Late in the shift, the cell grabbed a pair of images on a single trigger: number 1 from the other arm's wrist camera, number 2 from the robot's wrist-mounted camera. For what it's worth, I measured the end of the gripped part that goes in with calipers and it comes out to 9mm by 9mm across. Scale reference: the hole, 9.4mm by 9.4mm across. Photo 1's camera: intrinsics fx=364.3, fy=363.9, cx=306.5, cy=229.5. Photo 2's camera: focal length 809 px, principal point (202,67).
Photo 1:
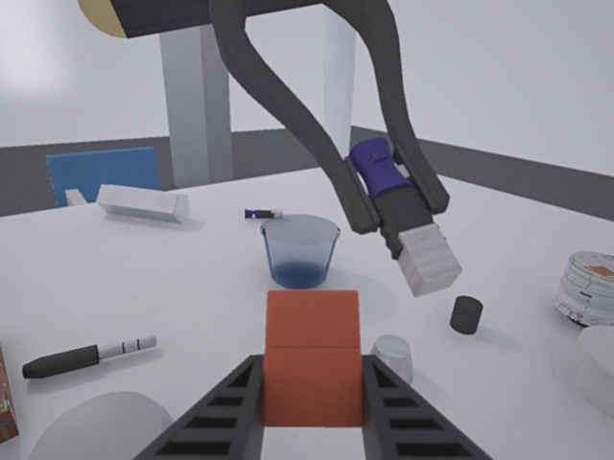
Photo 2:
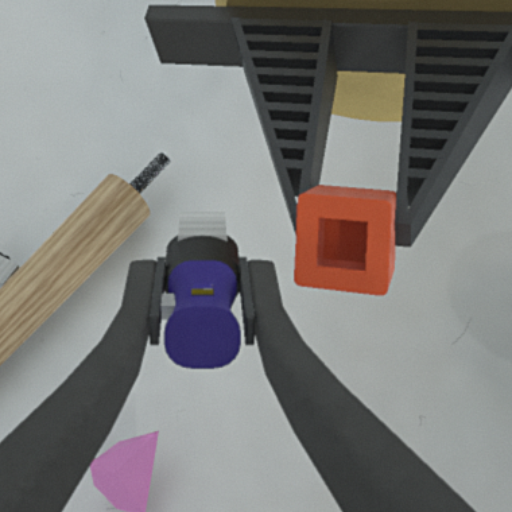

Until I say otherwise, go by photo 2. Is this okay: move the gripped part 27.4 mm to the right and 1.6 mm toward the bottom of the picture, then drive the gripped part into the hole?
Not yet. Tilt the gripped part's back end 16° to the left and 14° toward the top of the picture, pivoting on its tip. Then make that move, and guide it straight in.

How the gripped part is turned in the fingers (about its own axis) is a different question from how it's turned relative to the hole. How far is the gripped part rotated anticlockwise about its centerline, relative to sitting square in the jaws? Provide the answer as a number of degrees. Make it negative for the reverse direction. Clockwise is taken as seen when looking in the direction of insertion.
0
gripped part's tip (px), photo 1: (438,285)
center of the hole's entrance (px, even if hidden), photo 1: (312,295)
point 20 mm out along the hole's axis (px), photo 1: (312,210)
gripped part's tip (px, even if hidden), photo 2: (202,232)
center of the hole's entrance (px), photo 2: (341,244)
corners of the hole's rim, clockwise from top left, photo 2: (318,217), (367,222), (365,271), (316,265)
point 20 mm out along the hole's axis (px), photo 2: (327,261)
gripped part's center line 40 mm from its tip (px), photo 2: (202,333)
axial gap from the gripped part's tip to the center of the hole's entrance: 2.4 mm
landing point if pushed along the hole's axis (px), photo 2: (205,230)
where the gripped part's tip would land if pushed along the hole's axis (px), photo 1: (439,295)
